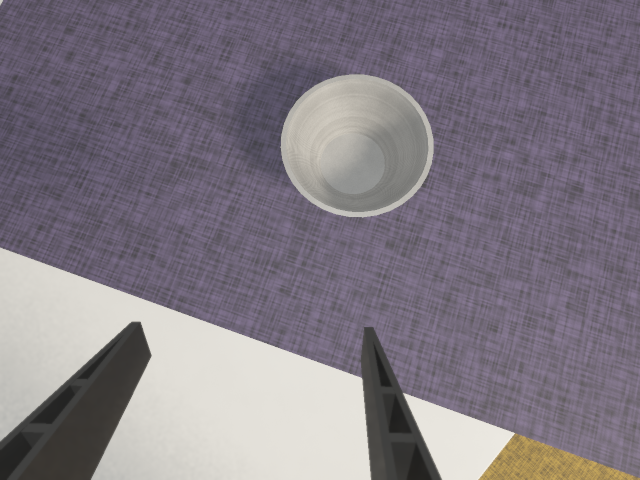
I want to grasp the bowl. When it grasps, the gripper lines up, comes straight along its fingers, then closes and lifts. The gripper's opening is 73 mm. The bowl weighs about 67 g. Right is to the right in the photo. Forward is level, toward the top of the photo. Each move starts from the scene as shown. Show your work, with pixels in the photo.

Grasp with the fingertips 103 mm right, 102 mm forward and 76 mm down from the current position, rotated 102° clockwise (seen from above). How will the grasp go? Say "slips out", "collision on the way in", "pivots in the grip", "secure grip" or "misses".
Open fingertips: [444, 210] and [464, 99]
Their height above the table: 58 mm
Way in: clear.
Between the pads: nothing. They close 23 mm to the side of it.
Answer: misses

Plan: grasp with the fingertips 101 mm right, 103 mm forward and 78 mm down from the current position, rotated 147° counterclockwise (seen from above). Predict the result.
Open fingertips: [400, 121] and [503, 185]
Their height above the table: 57 mm
Way in: clear.
Between the pads: nothing. They close 18 mm short of it.
Answer: The fingers miss it, and close on air.
